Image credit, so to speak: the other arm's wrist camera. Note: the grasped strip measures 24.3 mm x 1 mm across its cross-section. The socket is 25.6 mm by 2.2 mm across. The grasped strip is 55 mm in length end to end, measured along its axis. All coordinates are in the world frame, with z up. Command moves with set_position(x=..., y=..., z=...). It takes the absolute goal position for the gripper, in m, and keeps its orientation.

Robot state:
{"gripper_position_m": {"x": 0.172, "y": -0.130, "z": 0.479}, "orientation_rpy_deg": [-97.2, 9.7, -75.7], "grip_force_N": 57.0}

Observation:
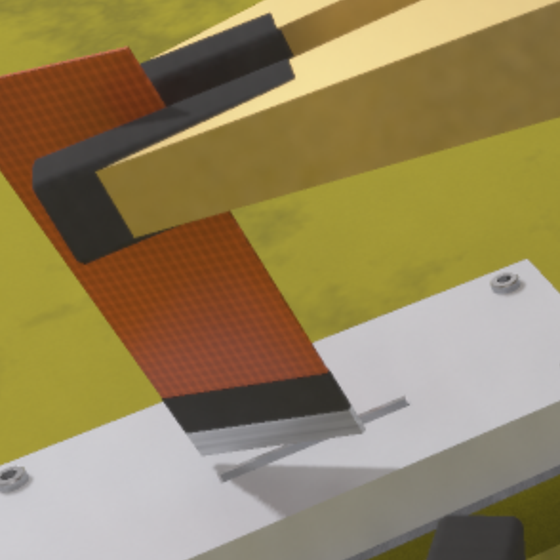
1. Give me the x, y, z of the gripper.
{"x": 0.172, "y": -0.130, "z": 0.479}

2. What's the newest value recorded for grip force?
57.0 N
